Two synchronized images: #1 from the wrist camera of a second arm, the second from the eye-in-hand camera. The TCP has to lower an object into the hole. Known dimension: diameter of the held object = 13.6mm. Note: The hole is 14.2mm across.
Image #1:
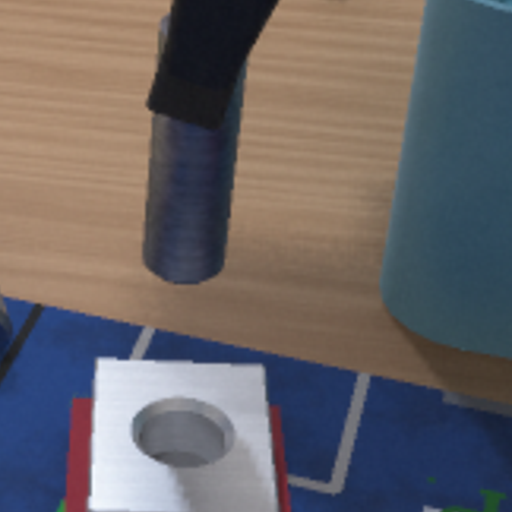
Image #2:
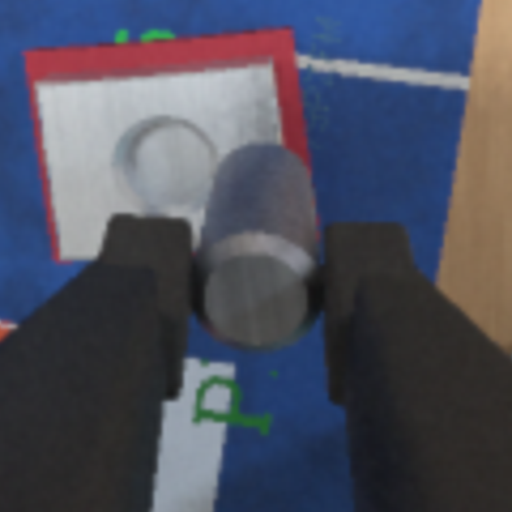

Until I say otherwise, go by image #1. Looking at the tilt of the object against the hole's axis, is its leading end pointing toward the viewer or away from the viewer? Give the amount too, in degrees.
1 degree away

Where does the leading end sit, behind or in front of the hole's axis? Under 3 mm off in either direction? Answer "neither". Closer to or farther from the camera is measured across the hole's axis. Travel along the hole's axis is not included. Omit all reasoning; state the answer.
behind

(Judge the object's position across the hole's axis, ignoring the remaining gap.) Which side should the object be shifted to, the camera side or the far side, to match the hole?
The camera side, 15.3 mm.

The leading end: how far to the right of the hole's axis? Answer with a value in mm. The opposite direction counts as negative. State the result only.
-2.0

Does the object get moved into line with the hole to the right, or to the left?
right

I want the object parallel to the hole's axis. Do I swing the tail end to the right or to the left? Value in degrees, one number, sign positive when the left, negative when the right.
1

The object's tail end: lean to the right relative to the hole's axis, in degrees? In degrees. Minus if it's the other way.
1
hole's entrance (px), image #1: [182, 431]
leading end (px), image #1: [182, 266]
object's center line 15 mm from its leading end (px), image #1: [189, 190]
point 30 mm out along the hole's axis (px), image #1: [194, 284]
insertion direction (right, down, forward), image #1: [-0.02, 0.84, 0.55]
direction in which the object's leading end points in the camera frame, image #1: [-0.04, 0.83, 0.56]
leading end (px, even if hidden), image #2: [262, 185]
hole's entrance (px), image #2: [166, 168]
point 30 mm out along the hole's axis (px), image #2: [146, 217]
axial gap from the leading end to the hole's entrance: 22.4 mm
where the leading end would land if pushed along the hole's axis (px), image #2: [263, 152]
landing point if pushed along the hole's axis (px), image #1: [175, 371]
